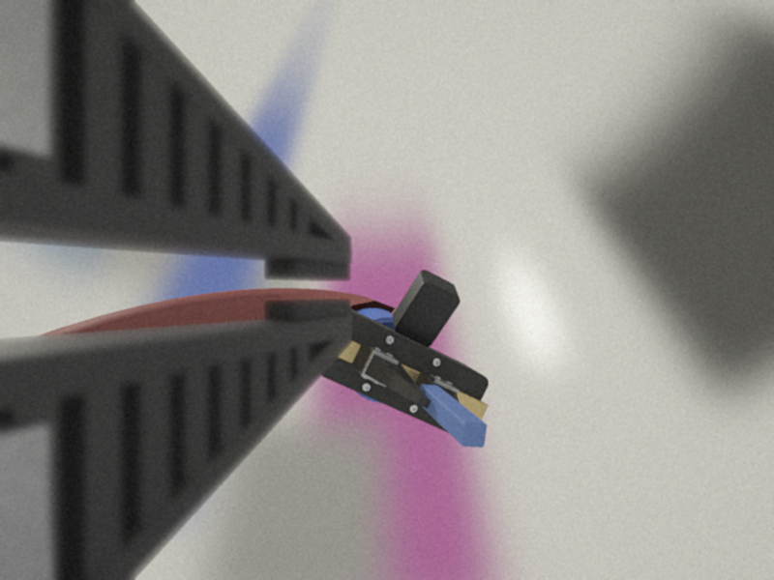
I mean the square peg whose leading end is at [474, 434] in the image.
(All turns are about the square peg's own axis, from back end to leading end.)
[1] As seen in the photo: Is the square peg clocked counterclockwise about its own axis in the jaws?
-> Yes
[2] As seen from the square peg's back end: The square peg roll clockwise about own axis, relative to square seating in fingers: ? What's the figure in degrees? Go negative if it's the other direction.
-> 19.5
